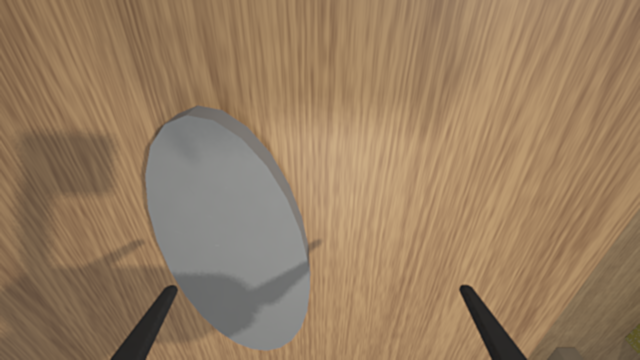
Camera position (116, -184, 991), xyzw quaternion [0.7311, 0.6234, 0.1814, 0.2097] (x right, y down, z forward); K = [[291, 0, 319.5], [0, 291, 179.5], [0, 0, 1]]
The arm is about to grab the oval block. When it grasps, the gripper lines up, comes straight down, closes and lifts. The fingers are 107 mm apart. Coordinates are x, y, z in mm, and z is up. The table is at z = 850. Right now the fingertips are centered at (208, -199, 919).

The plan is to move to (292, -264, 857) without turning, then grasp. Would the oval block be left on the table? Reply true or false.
false

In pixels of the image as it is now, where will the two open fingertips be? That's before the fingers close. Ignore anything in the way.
(174, 298) and (321, 298)

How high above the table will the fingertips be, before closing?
7 mm

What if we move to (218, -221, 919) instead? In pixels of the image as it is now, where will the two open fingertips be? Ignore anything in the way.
(135, 309) and (401, 308)

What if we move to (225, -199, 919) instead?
(194, 312) and (455, 311)

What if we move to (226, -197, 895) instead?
(216, 268) and (439, 268)

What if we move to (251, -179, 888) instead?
(268, 286) and (465, 286)
